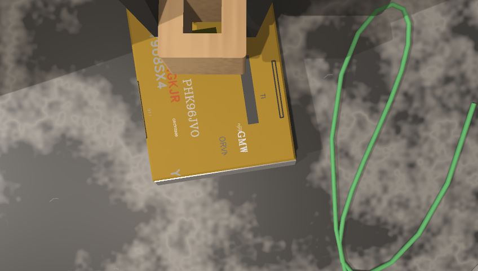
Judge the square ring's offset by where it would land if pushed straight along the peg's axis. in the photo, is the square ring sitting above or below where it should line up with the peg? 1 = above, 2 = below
1
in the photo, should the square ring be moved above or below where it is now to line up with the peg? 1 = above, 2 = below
2
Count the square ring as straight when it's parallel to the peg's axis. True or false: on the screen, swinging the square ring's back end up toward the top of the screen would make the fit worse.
True
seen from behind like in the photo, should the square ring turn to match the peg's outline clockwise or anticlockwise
anticlockwise
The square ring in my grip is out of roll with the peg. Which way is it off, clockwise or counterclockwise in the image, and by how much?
Clockwise, by 9°.
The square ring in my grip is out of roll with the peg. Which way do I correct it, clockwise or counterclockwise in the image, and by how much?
Counterclockwise, by 9°.
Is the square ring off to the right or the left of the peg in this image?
The right
